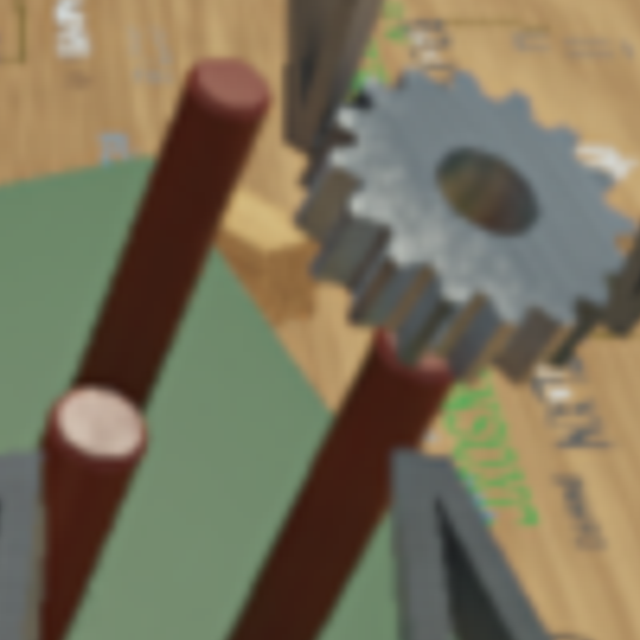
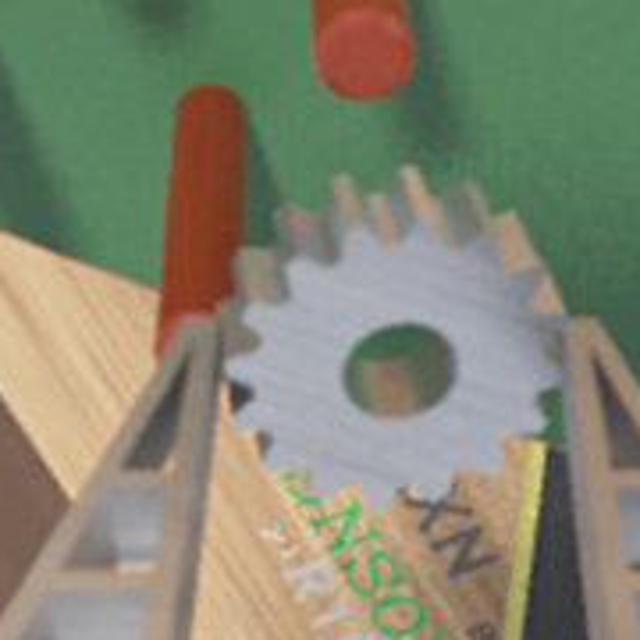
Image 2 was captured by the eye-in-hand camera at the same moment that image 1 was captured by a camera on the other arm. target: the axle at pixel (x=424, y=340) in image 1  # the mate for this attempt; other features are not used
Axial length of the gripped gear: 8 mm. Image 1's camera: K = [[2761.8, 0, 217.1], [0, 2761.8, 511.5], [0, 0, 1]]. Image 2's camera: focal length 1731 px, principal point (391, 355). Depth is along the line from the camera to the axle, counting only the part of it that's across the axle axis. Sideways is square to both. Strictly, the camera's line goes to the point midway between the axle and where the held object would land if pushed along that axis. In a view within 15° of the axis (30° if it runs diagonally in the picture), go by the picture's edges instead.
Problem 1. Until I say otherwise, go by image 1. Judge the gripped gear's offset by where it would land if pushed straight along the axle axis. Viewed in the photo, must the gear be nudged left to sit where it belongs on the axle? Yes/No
No
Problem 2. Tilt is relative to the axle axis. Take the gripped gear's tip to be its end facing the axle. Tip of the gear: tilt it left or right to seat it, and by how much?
Right by 6°
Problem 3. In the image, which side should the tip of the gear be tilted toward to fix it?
Right
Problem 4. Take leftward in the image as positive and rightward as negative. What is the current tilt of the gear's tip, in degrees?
6°
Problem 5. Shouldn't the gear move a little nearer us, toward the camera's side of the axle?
No
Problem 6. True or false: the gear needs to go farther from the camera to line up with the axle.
True
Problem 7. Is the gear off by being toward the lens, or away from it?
Toward the lens, 13.0 mm.
